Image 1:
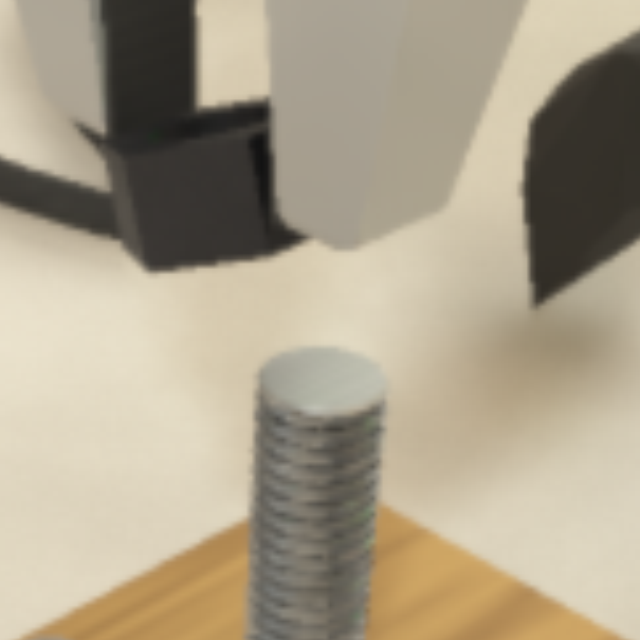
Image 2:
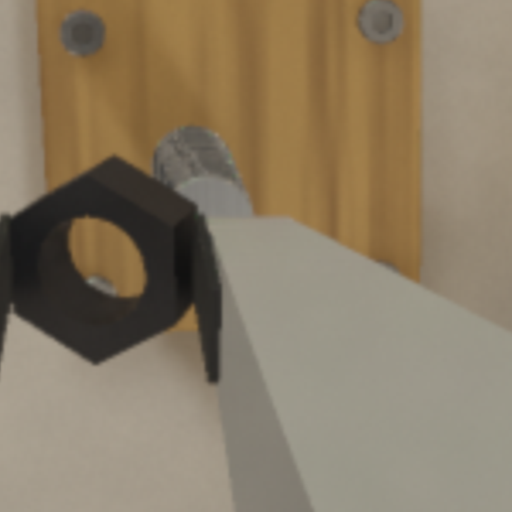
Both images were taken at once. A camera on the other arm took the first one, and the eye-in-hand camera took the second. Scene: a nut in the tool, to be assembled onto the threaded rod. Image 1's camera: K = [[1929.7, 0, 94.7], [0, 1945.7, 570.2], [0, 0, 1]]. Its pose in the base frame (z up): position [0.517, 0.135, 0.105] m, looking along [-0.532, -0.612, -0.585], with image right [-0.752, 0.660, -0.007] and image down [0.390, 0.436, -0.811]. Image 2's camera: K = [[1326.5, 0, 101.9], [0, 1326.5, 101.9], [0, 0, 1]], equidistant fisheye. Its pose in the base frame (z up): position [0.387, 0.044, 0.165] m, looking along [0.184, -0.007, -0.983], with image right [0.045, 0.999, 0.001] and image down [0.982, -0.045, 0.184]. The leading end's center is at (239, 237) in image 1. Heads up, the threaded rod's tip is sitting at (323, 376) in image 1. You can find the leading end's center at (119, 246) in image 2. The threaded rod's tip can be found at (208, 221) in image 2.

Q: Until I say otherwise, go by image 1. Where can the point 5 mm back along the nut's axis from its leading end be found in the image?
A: (226, 170)
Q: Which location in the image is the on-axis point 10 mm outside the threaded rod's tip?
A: (331, 252)
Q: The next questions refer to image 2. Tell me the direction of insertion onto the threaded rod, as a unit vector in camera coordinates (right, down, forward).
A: [0.00, -0.18, 0.98]
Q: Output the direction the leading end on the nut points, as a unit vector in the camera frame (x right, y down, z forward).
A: [0.32, -0.18, 0.93]
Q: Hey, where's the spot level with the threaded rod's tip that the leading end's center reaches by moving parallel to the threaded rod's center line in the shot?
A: (118, 224)
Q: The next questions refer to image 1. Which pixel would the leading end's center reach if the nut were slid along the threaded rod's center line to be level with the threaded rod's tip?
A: (235, 330)
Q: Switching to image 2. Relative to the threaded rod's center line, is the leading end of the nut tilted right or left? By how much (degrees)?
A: Right, 19°
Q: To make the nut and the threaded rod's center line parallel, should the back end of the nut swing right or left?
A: Right
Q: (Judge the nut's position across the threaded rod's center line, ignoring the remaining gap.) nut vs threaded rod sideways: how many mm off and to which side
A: 9 mm, left
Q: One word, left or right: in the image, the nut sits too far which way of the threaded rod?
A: left
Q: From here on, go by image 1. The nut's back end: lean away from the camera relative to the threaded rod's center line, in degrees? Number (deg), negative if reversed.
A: 13
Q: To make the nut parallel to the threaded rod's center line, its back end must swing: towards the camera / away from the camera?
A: Towards
